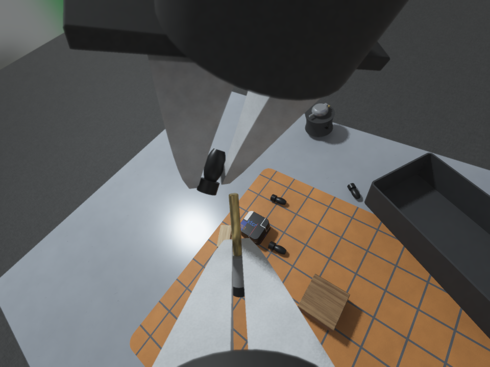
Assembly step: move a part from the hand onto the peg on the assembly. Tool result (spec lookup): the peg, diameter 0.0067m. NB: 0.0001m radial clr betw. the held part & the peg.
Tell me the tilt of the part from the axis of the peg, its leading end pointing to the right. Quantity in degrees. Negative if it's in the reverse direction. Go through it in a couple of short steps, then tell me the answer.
Leading end at [206, 192]
20 mm back along its center line: [215, 162]
If it were straight, that would be at [203, 161]
The difference has a component of 11.8 px to the right
At about 1.6 px/mm, that's 11.8 / 1.6 = 7.4 mm
Its back end leans asin(7.4 / 20) = 22° that way, so its leading end points to the left
Answer: -22
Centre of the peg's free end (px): [233, 193]
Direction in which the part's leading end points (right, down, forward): [-0.30, 0.95, 0.07]
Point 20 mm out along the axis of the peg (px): [231, 164]
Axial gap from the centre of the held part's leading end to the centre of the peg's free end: 3.4 mm
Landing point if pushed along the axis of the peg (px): [206, 197]
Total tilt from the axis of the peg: 22°
